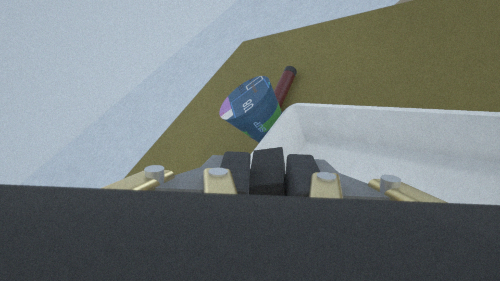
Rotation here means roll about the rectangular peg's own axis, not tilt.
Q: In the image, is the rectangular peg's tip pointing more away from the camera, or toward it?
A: Away
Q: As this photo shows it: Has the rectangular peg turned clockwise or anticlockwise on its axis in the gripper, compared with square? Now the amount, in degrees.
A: 12 degrees anticlockwise
